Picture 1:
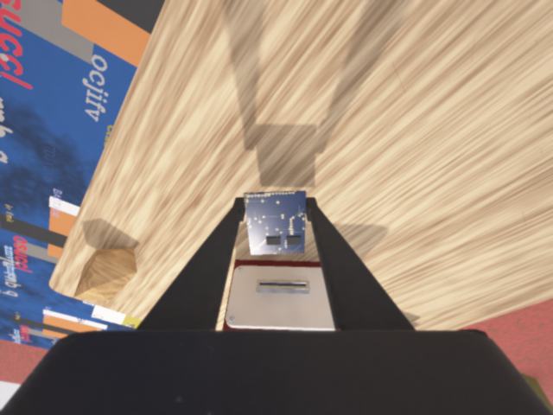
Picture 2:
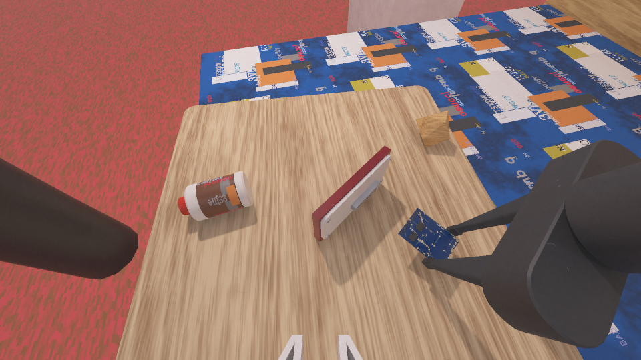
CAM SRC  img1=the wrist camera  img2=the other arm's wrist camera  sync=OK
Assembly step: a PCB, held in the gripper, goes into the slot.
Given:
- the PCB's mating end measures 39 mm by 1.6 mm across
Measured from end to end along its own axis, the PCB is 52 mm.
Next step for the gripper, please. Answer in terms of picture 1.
Swing the PCB's back end 2° to the right and 7° toward the viewer, pivoting on its leading end. Turn it 2° clockwise, as seen from its back end. Shift the PCB 4.1 mm to the right and 6.2 mm away from the viewer. Then slide it straight in.
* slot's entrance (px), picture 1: [282, 284]
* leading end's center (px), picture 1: [277, 253]
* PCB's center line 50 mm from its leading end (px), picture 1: [274, 195]
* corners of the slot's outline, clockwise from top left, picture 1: [259, 282], [305, 283], [305, 286], [259, 284]
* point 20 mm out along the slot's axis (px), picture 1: [282, 270]
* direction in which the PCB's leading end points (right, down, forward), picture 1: [0.04, 0.83, 0.56]
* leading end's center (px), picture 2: [407, 220]
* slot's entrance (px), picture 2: [368, 197]
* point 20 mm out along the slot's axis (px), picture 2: [381, 207]
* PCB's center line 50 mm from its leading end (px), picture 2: [448, 252]
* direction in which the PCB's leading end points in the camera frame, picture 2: [-0.74, -0.62, 0.26]
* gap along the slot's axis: 50.0 mm
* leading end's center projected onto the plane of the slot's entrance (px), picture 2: [371, 192]
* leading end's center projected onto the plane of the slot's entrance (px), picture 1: [277, 290]

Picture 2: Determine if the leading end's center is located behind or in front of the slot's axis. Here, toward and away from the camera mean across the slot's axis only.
in front
